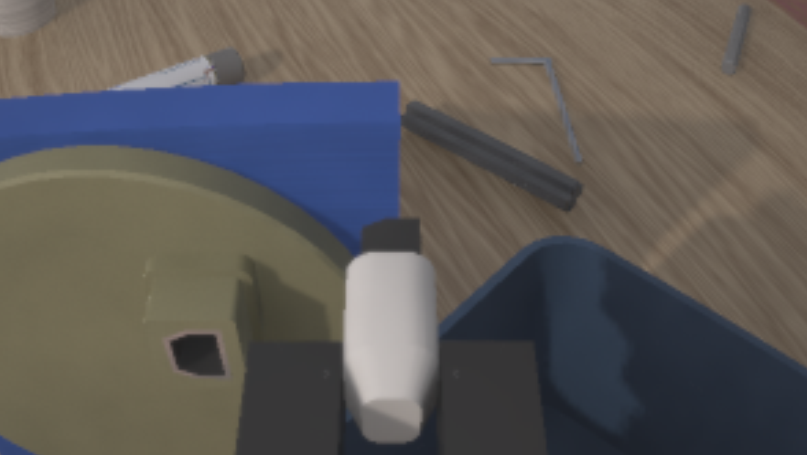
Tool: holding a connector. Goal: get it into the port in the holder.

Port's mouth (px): (197, 355)
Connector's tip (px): (390, 245)
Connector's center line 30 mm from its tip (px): (391, 402)
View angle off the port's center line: 53°
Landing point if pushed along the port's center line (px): (390, 237)
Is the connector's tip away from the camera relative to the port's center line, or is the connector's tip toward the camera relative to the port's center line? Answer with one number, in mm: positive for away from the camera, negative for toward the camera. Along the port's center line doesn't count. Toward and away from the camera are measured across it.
-36.0
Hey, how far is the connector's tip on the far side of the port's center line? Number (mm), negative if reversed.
-36.0
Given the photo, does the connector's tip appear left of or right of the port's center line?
Right
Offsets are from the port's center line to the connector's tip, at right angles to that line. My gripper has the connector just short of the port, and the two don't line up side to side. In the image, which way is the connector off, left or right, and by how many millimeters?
Right, 31.1 mm
